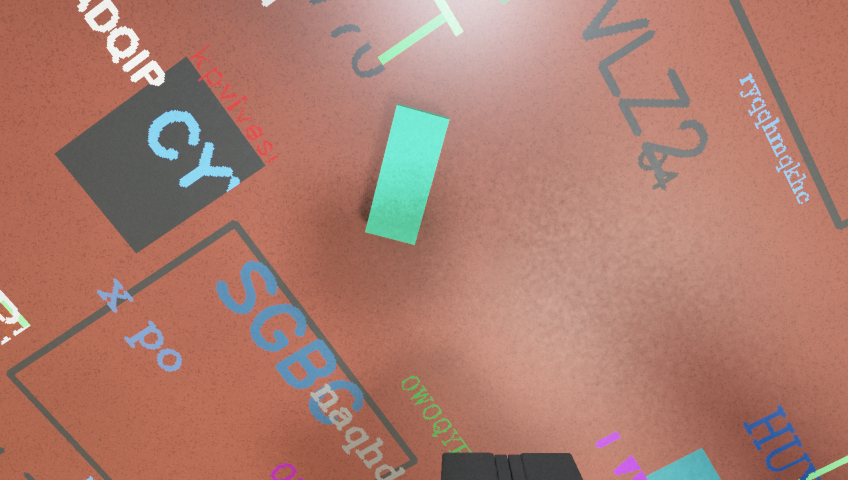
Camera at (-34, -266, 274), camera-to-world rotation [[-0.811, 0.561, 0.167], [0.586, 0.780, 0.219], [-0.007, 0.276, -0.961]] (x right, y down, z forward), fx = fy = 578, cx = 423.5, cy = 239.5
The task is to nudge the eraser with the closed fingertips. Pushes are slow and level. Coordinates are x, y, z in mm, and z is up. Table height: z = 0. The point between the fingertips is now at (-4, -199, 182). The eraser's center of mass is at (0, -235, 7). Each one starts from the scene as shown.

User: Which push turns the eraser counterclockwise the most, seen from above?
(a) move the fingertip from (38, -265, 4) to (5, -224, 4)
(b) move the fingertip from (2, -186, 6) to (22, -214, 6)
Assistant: (a)

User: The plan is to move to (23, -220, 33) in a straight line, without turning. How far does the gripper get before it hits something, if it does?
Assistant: All the way

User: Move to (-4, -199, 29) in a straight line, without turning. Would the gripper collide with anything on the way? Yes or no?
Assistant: No

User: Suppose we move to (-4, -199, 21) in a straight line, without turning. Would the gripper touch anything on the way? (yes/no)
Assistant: no

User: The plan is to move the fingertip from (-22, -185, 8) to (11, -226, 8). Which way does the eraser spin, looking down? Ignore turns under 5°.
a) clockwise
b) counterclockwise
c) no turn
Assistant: a

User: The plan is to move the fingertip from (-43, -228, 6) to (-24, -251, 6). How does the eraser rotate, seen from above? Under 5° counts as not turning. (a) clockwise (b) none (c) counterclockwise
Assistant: c

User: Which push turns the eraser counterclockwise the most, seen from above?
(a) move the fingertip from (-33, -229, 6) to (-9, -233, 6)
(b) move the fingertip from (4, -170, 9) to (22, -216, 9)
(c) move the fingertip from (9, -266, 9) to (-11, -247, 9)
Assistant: (a)

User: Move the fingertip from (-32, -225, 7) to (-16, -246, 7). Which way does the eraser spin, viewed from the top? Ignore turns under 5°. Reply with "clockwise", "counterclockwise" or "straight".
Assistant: counterclockwise

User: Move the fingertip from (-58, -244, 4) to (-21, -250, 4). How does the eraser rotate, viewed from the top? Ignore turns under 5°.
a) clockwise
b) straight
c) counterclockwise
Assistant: c

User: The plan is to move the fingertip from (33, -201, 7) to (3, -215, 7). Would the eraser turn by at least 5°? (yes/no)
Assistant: yes
